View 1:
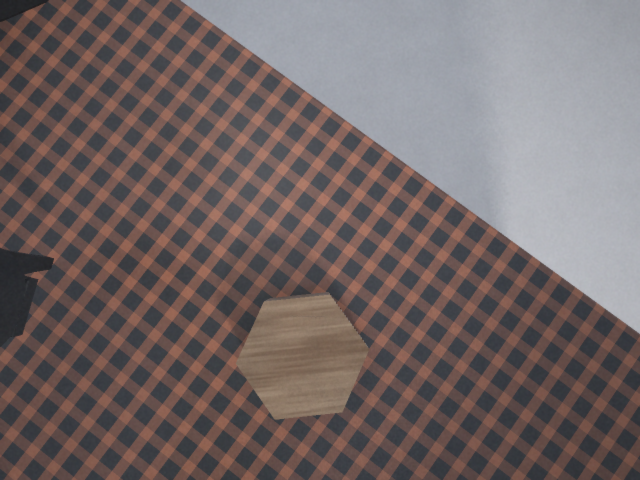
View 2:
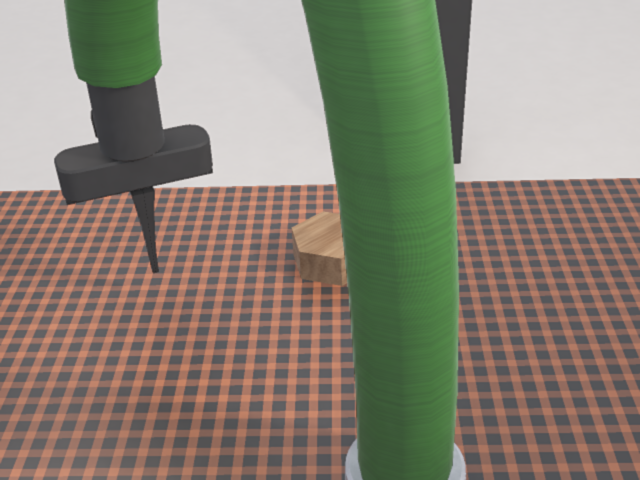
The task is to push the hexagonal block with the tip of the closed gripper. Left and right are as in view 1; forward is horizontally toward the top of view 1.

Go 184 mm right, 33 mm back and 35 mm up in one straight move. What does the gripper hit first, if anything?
Nothing
